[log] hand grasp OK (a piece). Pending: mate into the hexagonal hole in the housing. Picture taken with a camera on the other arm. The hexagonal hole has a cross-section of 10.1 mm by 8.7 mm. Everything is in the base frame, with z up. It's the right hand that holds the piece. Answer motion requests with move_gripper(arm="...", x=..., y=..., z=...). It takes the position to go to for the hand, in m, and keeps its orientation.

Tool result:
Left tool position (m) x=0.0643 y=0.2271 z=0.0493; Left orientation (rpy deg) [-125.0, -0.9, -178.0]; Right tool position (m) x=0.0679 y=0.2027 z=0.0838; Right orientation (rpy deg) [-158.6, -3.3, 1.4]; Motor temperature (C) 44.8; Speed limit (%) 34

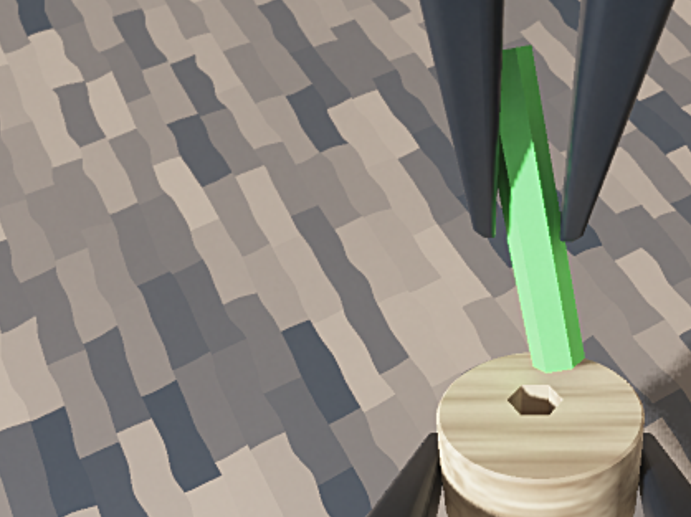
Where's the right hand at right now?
x=0.0679 y=0.2027 z=0.0838
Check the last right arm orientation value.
[-158.6, -3.3, 1.4]
